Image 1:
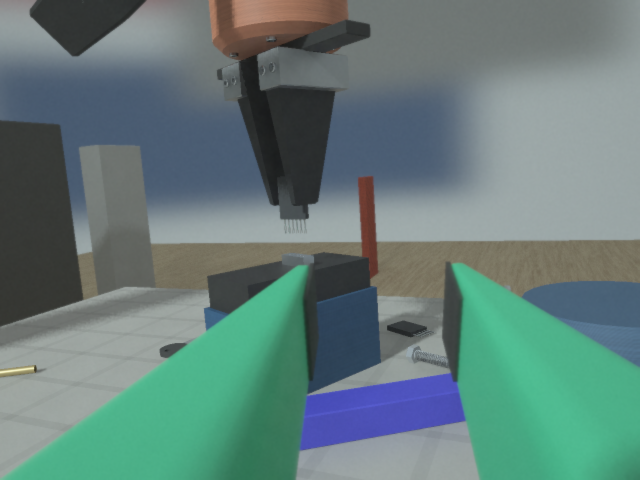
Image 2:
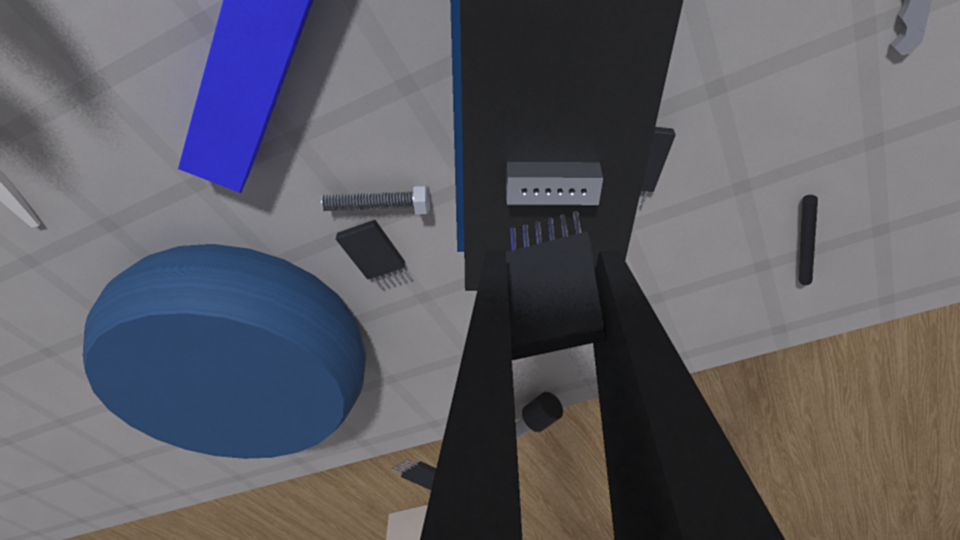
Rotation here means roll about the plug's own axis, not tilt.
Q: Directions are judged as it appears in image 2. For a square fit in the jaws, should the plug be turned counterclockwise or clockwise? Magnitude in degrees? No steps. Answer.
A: Clockwise, 20°
